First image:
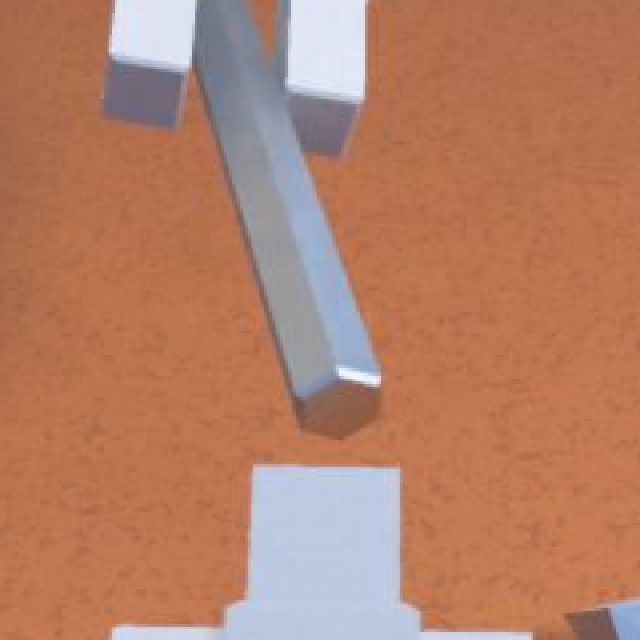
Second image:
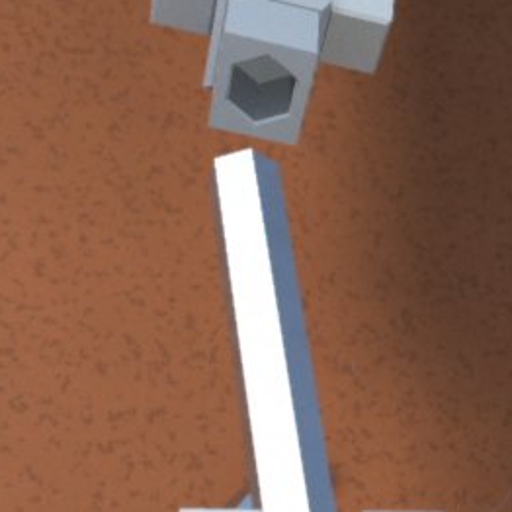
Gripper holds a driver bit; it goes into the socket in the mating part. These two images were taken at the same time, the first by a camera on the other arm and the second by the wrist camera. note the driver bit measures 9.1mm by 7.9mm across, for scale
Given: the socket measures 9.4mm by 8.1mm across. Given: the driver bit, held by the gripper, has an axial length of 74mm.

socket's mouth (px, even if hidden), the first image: (327,502)
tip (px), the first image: (341,408)
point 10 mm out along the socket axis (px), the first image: (329,398)
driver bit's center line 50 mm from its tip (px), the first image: (245,110)
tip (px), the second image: (242,170)
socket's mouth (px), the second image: (261,90)
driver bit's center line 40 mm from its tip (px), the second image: (285,457)
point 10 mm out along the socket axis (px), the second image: (257,129)
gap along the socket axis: 11.8 mm
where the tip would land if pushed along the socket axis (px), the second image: (247,123)
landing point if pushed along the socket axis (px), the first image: (339,527)

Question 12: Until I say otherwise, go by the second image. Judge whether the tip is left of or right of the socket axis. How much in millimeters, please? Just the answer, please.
left, 1.4 mm

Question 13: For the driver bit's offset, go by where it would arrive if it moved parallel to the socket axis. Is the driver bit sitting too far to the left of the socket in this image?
Yes

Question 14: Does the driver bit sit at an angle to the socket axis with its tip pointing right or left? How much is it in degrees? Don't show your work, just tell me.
left, 12°

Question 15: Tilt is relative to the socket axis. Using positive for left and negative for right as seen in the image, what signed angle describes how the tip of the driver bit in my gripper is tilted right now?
12°

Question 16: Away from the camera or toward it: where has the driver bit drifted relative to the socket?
Away from it

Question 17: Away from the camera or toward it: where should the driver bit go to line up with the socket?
Toward it

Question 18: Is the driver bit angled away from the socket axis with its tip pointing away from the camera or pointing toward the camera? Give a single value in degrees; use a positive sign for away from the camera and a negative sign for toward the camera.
-20

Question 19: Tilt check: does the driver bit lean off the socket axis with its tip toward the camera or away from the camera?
toward
